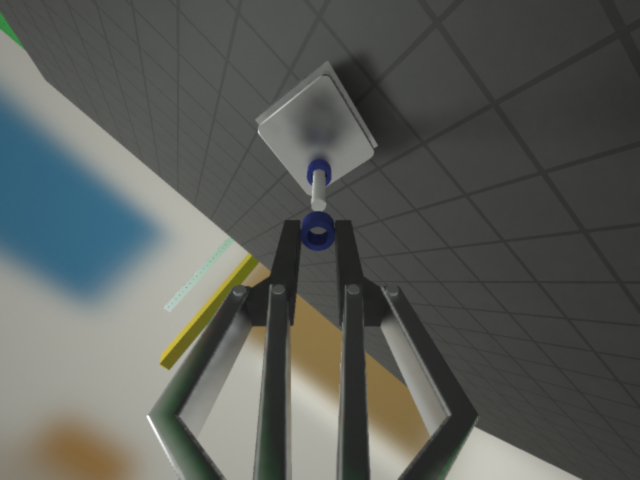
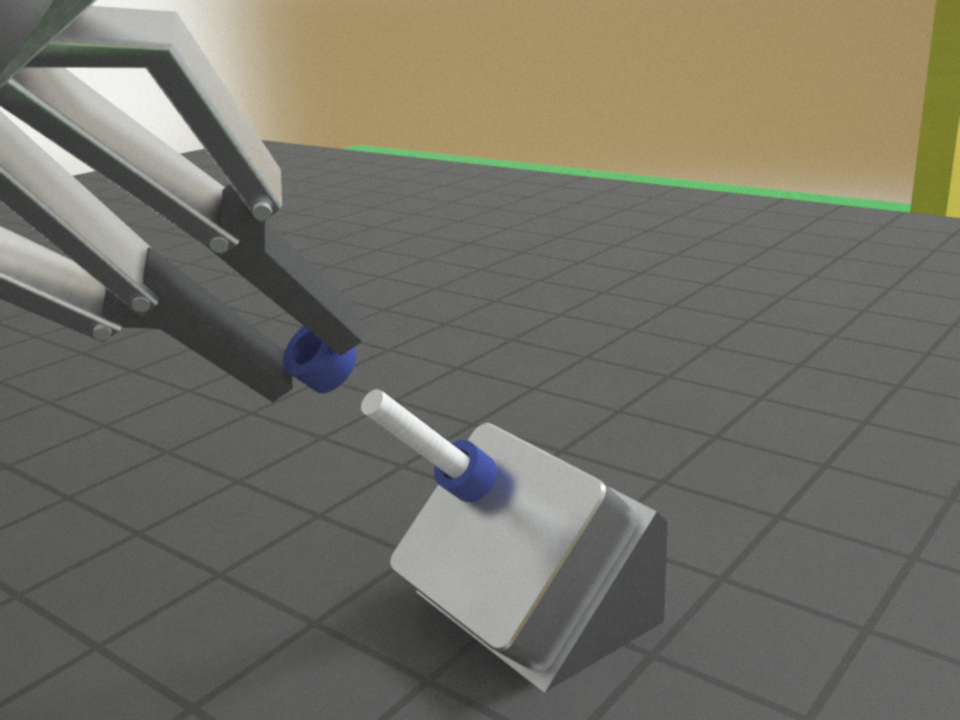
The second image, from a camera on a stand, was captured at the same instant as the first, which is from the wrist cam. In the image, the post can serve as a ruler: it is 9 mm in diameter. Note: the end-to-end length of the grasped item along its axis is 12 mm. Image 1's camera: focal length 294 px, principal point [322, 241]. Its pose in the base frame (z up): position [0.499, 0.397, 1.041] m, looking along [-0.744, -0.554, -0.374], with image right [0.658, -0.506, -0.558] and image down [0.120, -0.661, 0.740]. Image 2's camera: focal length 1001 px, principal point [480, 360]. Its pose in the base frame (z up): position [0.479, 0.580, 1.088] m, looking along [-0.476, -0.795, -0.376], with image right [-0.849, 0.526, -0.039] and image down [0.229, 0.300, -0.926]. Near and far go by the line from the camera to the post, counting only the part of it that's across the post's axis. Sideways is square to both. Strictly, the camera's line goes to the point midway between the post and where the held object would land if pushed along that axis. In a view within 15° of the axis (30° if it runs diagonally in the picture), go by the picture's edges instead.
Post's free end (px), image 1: [318, 205]
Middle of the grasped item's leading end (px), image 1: [318, 225]
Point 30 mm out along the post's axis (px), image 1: [317, 232]
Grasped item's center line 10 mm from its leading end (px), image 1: [317, 234]
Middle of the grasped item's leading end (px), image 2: [333, 366]
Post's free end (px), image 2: [372, 401]
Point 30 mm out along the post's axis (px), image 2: [308, 354]
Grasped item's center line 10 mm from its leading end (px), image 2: [311, 351]
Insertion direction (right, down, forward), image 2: [0.57, 0.50, 0.66]
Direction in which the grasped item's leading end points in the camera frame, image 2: [0.55, 0.47, 0.69]
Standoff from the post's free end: 18 mm
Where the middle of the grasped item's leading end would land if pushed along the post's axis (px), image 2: [371, 395]
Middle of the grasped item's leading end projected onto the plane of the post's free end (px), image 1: [318, 209]

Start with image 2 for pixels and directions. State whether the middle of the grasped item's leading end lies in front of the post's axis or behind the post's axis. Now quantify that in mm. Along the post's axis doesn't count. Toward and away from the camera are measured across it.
3 mm behind

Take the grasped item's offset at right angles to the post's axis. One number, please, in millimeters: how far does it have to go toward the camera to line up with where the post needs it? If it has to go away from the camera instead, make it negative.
+3 mm

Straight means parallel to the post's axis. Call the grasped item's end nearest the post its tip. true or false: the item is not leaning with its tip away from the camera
false

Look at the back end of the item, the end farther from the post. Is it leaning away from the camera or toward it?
Toward it
